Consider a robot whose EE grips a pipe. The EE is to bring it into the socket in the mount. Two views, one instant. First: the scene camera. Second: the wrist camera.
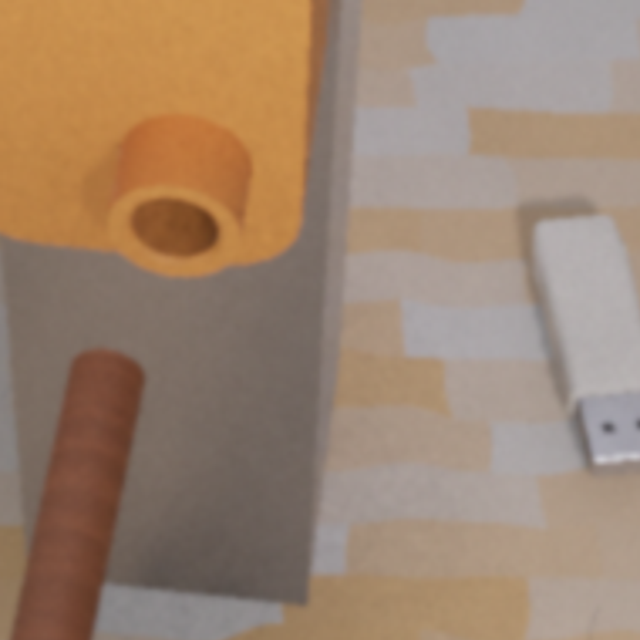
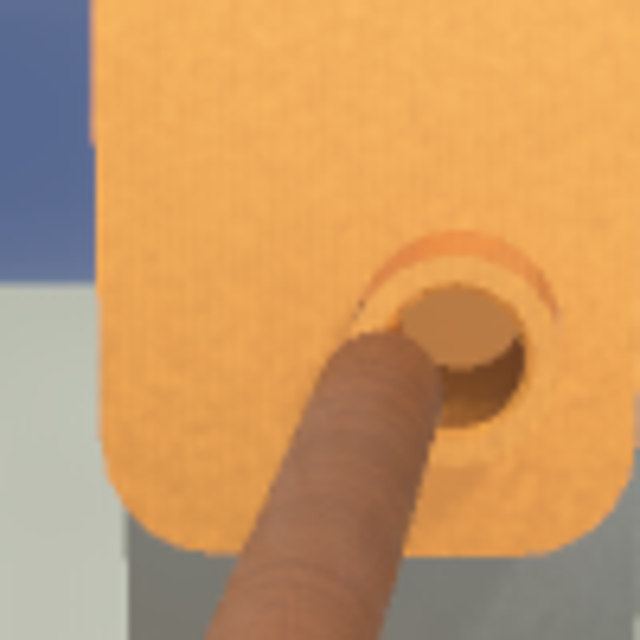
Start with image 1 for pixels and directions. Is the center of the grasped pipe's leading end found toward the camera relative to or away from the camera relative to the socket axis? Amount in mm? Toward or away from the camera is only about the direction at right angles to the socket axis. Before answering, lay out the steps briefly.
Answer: Tip at (108, 373), socket at (174, 232)
Gap along the axis ≈ 21.6 mm
Pushed straight in, it lands at (136, 212)
Its miss has a component of 11.7 px toward the camera
Scale that way ≈ 6.23 px/mm
Offset = 11.7 / 6.23 = 1.9 mm
Answer: Toward, 1.9 mm
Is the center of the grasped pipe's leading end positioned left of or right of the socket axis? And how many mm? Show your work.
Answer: Tip at (108, 373), socket at (174, 232)
Gap along the axis ≈ 21.6 mm
Pushed straight in, it lands at (136, 212)
Its miss has a component of 40.5 px left
Scale that way ≈ 9.5 px/mm
Offset = 40.5 / 9.5 = 4.3 mm
Answer: Left, 4.3 mm
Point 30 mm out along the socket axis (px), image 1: (136, 458)
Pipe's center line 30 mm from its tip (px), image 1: (56, 614)
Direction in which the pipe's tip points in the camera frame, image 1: [0.12, -0.86, 0.50]
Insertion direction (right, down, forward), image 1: [0.09, -0.86, 0.50]
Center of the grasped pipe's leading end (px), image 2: (380, 393)
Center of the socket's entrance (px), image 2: (453, 362)
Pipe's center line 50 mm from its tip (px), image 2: (305, 606)
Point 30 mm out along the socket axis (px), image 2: (441, 462)
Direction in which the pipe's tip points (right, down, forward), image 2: [0.16, -0.35, 0.92]
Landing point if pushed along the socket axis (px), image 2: (394, 327)
